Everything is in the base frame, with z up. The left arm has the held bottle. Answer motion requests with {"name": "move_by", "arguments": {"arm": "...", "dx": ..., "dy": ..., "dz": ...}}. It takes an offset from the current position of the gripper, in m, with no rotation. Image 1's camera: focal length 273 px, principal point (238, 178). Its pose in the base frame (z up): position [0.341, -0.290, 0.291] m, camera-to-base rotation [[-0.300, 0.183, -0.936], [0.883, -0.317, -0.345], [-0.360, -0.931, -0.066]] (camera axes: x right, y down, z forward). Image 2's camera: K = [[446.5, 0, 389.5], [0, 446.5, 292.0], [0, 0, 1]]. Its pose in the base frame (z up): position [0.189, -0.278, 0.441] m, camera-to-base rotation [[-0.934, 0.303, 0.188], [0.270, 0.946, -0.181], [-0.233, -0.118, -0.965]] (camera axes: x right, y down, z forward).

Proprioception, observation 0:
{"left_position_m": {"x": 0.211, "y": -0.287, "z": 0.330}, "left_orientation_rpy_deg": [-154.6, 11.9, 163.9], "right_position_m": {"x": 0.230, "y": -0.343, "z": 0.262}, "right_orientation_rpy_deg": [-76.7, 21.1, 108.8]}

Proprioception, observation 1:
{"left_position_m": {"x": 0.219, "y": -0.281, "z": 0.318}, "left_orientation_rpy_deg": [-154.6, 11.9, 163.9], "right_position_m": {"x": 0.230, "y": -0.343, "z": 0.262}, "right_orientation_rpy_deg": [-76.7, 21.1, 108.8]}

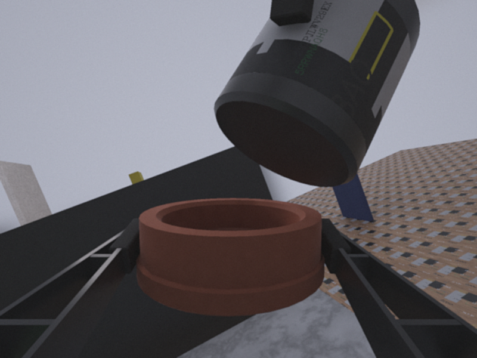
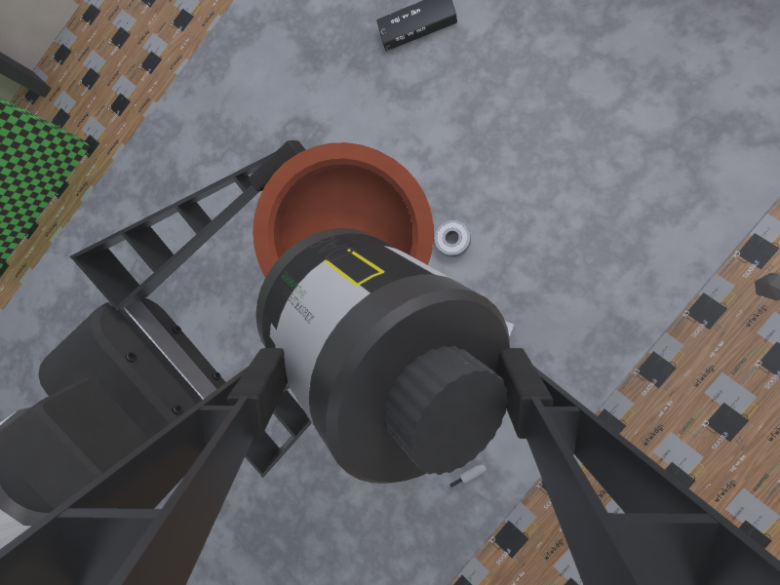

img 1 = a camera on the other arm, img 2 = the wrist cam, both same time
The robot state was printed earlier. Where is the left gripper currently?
{"x": 0.219, "y": -0.281, "z": 0.318}
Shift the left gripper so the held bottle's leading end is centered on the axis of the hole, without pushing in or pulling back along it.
{"name": "move_by", "arguments": {"arm": "left", "dx": -0.008, "dy": -0.020, "dz": 0.006}}
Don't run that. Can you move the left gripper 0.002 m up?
{"name": "move_by", "arguments": {"arm": "left", "dx": 0.000, "dy": 0.000, "dz": 0.002}}
